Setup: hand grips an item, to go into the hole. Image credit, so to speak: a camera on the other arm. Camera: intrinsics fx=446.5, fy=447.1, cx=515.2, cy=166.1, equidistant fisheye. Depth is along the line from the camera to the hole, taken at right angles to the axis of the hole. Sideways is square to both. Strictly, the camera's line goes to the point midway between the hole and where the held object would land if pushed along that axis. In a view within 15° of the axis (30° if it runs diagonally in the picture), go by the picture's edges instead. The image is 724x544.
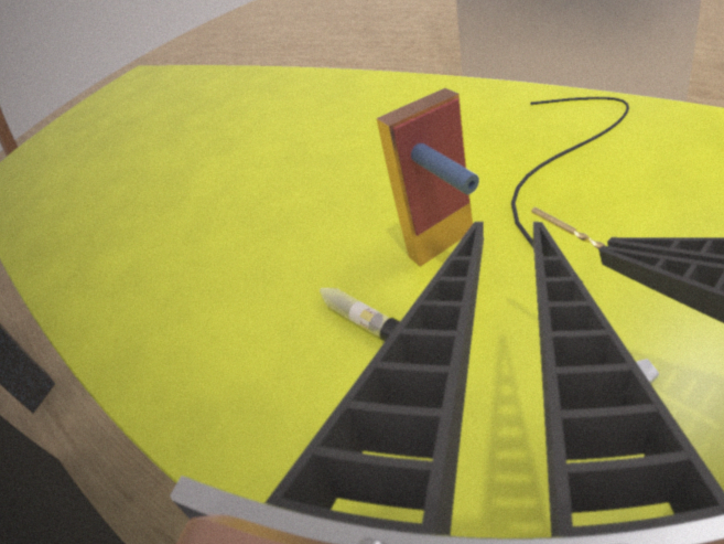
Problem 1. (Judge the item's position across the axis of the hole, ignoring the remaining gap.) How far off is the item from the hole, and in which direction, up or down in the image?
4.7 mm up
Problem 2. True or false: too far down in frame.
False
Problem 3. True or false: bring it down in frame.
True
